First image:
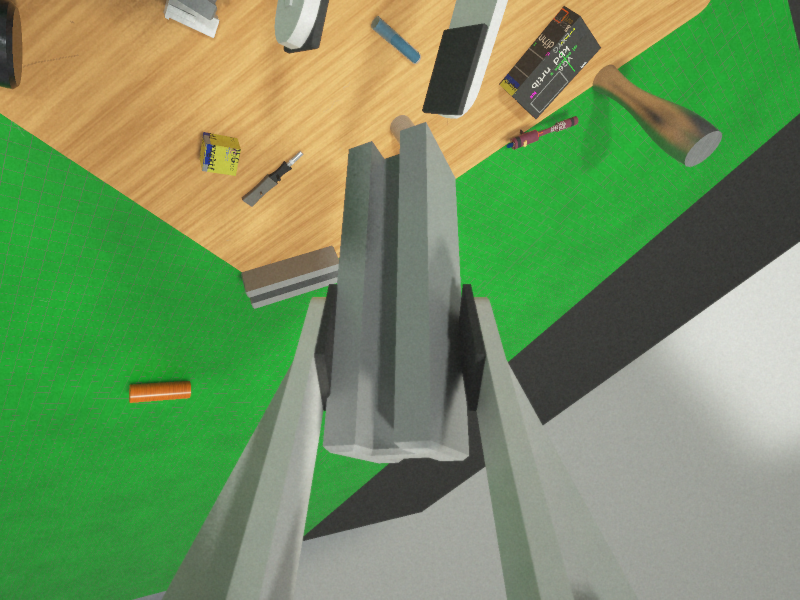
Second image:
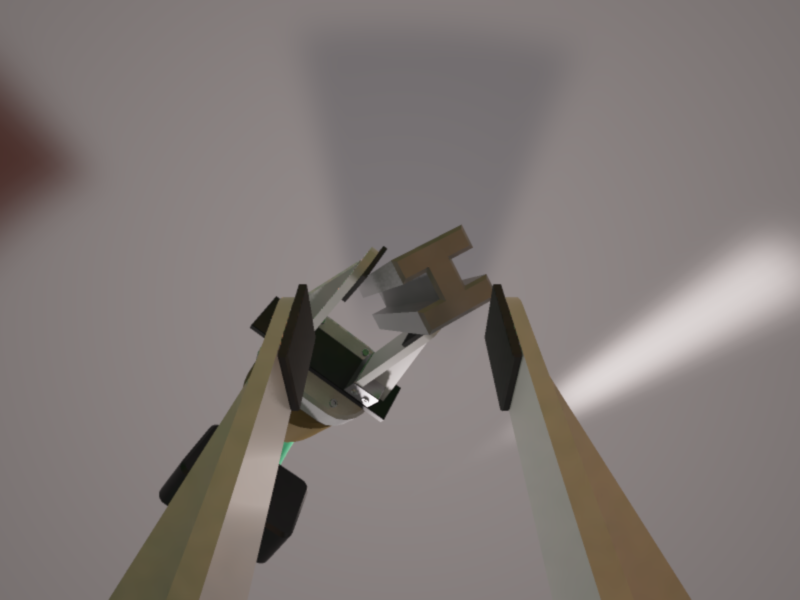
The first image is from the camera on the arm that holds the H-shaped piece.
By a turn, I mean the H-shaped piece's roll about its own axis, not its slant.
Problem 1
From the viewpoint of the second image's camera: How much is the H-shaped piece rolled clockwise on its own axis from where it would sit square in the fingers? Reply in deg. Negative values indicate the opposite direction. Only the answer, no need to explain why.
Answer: 25
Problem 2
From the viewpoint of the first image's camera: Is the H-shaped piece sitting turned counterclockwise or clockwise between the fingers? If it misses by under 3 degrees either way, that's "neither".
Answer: counterclockwise
